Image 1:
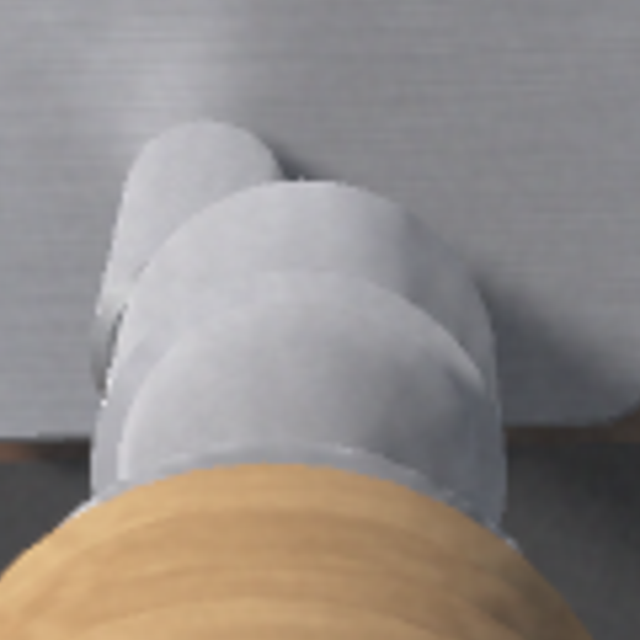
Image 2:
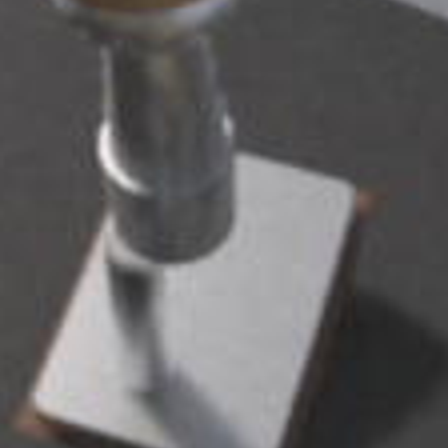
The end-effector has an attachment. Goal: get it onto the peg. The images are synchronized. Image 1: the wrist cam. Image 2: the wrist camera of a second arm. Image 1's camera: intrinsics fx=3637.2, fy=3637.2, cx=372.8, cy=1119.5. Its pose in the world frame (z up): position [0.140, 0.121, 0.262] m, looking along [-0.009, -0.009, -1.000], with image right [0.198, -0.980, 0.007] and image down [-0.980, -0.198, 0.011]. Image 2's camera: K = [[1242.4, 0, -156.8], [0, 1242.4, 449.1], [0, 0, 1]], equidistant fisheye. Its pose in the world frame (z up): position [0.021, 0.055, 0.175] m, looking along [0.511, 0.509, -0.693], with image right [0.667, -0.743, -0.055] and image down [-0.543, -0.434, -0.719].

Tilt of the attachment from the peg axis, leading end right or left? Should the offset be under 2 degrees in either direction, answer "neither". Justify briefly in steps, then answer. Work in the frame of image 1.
Leading end at [306, 369]
30 mm back along its center line: [294, 541]
If it were straight, that would be at [307, 518]
The difference has a component of 13.3 px left
At about 21.53 px/mm, that's 13.3 / 21.53 = 0.6 mm
Its rear end leans asin(0.6 / 30) = 1° that way, so its leading end points right
So: neither
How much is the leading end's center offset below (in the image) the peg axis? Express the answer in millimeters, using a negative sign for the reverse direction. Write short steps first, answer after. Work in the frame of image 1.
Leading end at [306, 369], peg at [188, 357]
Gap along the axis ≈ 10.2 mm
Pushed straight on, it lands at [305, 327]
Its miss has a component of 29.4 px up in the image
Scale that way ≈ 17.66 px/mm
Offset = 29.4 / 17.66 = 1.7 mm
So: -1.7
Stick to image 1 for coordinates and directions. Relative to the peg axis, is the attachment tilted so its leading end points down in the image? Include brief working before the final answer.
Leading end at [306, 369]
30 mm back along its center line: [294, 541]
If it were straight, that would be at [307, 518]
The difference has a component of 23.4 px down in the image
At about 21.02 px/mm, that's 23.4 / 21.02 = 1.1 mm
Its rear end leans asin(1.1 / 30) = 2° that way, so its leading end points up in the image
So: no
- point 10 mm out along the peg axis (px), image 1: [183, 399]
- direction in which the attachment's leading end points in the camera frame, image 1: [0.00, -0.45, 0.89]
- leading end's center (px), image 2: [174, 212]
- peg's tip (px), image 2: [135, 243]
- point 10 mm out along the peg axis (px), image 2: [132, 210]
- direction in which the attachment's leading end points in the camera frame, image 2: [0.28, 0.38, 0.88]
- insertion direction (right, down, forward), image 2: [0.25, 0.40, 0.88]
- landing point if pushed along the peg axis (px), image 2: [175, 246]
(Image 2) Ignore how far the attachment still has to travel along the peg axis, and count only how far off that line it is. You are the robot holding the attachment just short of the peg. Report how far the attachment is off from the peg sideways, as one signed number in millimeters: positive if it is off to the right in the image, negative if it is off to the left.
+6.8 mm
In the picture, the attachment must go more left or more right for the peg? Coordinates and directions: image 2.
More left
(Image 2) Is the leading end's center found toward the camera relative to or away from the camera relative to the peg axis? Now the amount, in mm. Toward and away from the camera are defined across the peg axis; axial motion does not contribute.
1.0 mm toward
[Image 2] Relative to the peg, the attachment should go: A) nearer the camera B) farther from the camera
B
